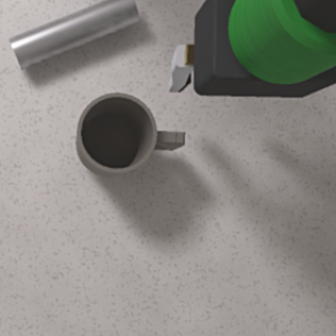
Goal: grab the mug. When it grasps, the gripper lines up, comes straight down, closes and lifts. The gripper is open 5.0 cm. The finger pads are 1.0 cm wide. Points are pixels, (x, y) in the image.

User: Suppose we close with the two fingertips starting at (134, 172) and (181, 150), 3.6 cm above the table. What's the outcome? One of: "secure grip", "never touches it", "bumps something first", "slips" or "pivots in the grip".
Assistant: bumps something first
